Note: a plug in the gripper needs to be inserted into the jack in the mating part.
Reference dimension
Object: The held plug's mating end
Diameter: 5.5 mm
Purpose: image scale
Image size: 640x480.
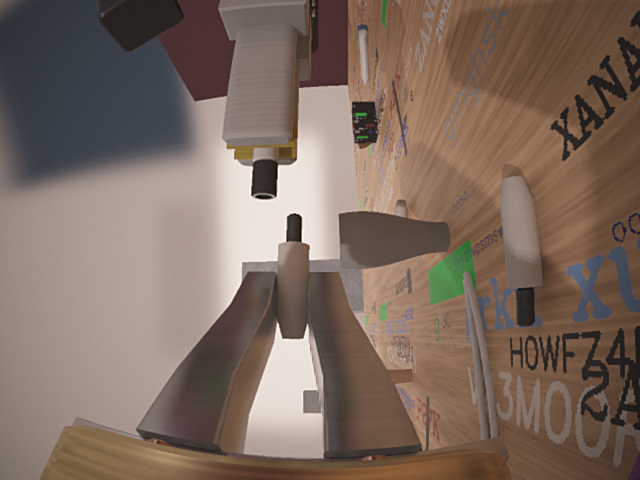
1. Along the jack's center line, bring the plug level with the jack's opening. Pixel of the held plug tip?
(294, 200)

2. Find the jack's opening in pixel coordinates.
(263, 196)

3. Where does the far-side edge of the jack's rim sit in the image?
(264, 199)

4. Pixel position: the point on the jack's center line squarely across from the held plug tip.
(263, 212)

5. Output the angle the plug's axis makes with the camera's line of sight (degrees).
70°

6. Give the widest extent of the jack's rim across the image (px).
18 px

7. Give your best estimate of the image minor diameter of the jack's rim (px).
5 px

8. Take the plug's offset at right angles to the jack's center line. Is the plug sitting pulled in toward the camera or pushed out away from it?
Pushed out away from the camera, 3 mm.

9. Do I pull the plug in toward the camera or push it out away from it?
Pull it in toward the camera, 3 mm.

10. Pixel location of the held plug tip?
(294, 215)

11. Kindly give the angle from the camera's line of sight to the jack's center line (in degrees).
73°

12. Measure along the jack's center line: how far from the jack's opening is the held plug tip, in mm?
5 mm

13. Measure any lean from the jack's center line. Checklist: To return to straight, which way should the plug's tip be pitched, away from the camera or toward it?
The tip should be pitched 6° toward the camera.

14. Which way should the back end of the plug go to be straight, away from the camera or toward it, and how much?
Away from the camera, 6 degrees.

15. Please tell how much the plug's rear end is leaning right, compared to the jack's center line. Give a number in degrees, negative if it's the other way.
-1

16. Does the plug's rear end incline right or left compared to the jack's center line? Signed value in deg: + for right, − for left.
-1
